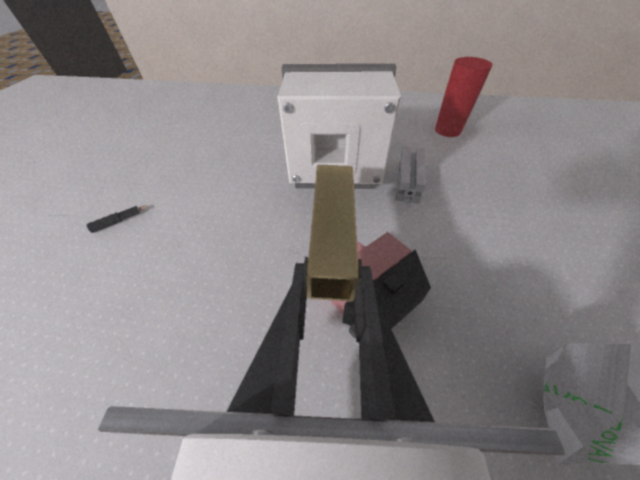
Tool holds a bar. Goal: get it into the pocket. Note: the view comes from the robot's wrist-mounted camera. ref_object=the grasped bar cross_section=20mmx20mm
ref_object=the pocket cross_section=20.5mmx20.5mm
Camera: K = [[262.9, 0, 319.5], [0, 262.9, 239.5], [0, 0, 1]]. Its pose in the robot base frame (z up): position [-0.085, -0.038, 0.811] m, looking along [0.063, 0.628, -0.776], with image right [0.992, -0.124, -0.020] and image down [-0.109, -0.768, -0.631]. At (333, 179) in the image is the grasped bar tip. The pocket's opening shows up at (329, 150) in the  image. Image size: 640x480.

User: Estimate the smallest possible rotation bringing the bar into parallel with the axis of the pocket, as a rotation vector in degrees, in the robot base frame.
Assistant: [0, 0, 0]

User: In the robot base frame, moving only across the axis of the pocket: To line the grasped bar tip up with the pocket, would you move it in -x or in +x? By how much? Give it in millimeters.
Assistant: -x, 2.9 mm

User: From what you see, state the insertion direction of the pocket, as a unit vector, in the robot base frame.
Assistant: [0.16, 0.99, 0.00]

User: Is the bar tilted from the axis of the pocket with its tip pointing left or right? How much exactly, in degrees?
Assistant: 0°

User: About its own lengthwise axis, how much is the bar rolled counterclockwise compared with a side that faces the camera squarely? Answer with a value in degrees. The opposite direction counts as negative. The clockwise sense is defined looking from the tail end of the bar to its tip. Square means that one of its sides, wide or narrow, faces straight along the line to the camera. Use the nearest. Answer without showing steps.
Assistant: -3
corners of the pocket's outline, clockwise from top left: (313, 136), (346, 136), (344, 164), (314, 164)
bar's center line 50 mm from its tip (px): (332, 249)
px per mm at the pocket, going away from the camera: 1.4
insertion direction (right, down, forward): [0.04, -0.78, 0.63]
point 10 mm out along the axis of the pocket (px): (329, 160)
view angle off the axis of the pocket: 32°
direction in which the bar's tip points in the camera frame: [0.05, -0.78, 0.63]
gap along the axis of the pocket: 29.8 mm
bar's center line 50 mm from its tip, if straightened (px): (333, 249)
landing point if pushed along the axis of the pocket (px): (334, 150)
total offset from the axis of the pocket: 3.0 mm
